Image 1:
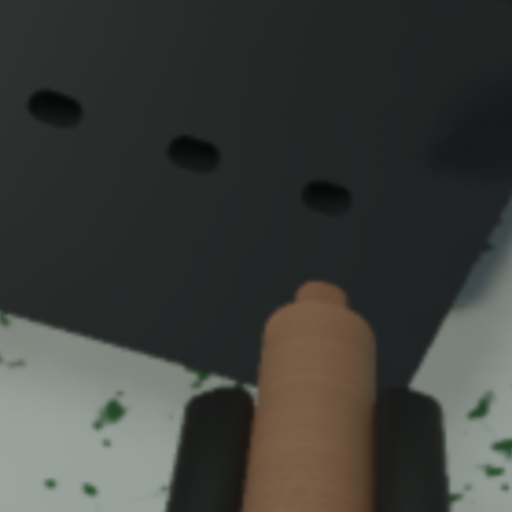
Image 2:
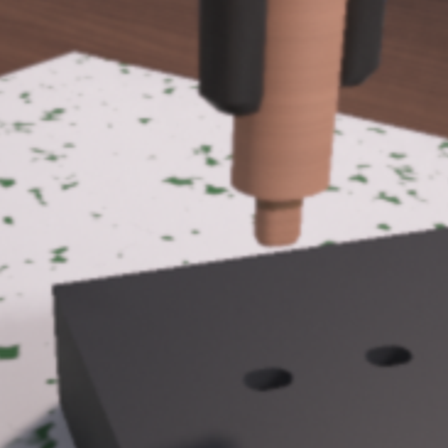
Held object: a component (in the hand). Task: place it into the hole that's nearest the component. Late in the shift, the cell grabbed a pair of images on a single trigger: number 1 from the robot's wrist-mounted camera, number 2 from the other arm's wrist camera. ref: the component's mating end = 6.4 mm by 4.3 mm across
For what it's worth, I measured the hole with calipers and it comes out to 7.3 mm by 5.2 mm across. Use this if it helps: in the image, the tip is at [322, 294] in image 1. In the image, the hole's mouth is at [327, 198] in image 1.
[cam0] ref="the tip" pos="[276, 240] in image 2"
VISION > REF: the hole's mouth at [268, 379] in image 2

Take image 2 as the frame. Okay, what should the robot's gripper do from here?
It's lined up and straight, so push it straight in.

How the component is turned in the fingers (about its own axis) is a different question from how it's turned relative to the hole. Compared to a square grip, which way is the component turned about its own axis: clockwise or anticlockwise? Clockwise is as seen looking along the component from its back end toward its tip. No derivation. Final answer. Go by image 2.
clockwise

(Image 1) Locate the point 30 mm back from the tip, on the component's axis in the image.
[311, 482]

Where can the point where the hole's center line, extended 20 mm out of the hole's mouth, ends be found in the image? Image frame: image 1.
[322, 286]

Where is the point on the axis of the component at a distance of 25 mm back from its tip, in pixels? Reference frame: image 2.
[288, 52]

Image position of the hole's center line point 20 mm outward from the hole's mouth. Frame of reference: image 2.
[275, 253]

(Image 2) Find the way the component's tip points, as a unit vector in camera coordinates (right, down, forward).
[-0.04, 0.89, 0.46]

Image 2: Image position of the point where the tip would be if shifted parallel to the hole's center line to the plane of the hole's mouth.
[268, 380]

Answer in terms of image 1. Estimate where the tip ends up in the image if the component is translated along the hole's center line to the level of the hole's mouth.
[328, 196]

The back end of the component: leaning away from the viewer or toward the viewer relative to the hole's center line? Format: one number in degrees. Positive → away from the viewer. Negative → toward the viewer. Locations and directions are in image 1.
0
